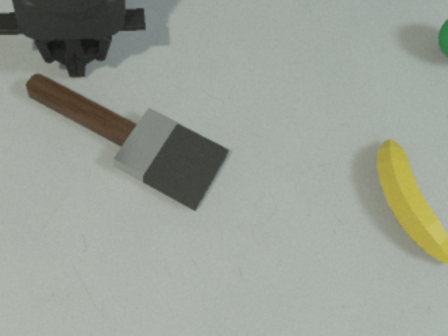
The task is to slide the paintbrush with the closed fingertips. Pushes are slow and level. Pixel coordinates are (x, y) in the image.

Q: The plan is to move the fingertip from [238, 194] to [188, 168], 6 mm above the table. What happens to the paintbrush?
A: It slides along with almost no turn.
